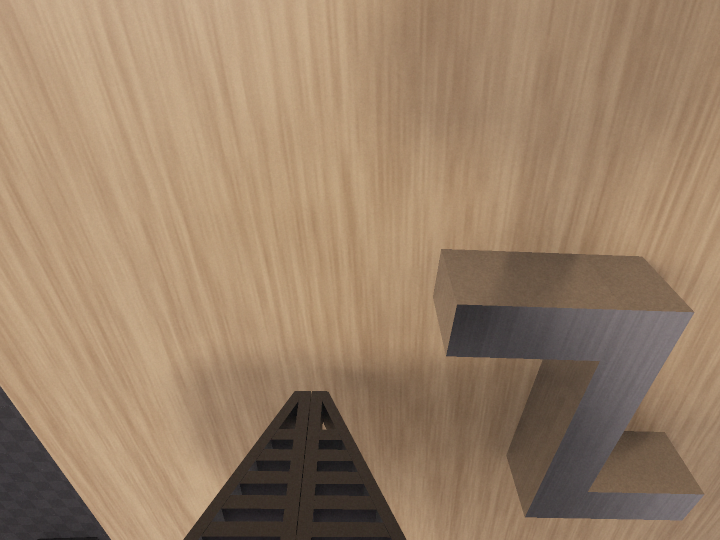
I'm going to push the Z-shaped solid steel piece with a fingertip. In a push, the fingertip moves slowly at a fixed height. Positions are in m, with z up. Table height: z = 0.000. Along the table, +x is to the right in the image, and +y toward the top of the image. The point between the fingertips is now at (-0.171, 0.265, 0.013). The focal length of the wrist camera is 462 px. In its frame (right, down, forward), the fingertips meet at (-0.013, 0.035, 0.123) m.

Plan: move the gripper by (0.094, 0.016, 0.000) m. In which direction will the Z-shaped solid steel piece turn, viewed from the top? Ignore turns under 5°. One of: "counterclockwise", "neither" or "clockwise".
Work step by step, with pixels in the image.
The push goes from (312, 401) to (690, 356).
In the image, it goes mostly right.
The center of mass is at (576, 401). Projected to the push's height, it's at (580, 408).
The push's line passes above the center of mass.
Pushing right, above the center of mass, turns it clockwise.
Answer: clockwise
